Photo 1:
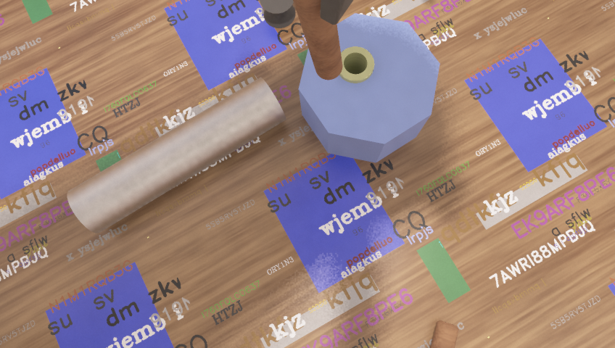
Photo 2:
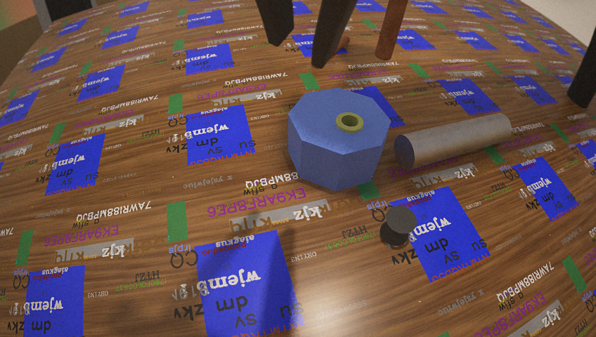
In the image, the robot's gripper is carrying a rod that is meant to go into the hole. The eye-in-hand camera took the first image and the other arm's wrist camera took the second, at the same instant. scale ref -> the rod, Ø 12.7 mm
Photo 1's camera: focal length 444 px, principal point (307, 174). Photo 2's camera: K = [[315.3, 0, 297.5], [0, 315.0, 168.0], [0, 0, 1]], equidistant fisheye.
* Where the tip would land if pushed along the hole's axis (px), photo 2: (372, 105)

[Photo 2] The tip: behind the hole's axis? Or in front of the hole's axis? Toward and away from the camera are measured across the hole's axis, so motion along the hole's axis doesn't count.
Behind
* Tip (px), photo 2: (382, 57)
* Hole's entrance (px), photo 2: (350, 120)
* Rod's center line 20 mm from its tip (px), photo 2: (389, 33)
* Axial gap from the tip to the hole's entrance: 45.9 mm
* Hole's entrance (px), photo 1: (355, 63)
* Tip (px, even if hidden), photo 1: (329, 67)
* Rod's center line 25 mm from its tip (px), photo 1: (324, 46)
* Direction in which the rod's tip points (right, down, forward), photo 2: [-0.14, 0.72, 0.68]

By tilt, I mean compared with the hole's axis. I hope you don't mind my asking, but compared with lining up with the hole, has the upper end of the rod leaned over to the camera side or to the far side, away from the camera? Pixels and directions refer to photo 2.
Far side

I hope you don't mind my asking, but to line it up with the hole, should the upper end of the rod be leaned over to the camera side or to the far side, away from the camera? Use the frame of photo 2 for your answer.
Camera side

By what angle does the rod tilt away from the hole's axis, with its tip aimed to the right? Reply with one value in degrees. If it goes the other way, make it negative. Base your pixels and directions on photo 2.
-4.9

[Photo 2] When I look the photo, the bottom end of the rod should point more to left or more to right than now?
right
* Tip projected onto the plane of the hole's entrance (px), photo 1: (328, 104)
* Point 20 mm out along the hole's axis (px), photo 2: (353, 100)
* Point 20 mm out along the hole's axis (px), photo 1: (358, 45)

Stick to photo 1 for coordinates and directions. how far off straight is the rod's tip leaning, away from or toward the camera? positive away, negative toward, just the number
+7.0°

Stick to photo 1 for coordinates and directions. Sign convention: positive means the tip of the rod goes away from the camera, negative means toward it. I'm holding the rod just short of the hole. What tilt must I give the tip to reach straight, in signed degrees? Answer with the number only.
-7.0
